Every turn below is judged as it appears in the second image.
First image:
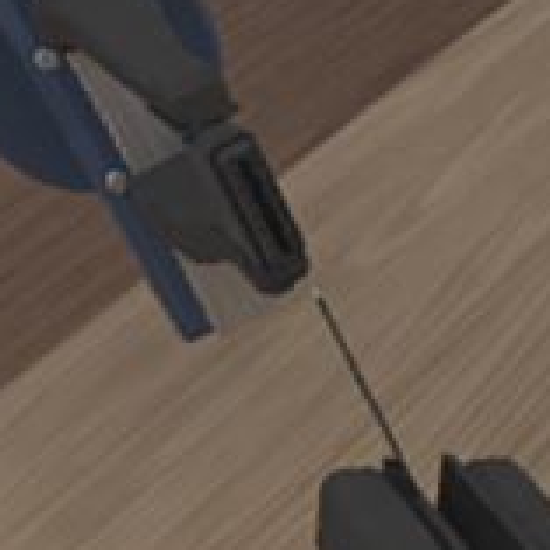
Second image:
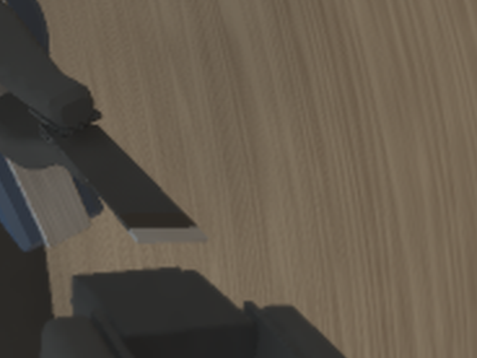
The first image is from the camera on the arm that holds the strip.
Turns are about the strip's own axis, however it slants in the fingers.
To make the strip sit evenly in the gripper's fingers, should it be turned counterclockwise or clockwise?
Counterclockwise

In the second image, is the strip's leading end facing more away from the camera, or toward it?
Toward
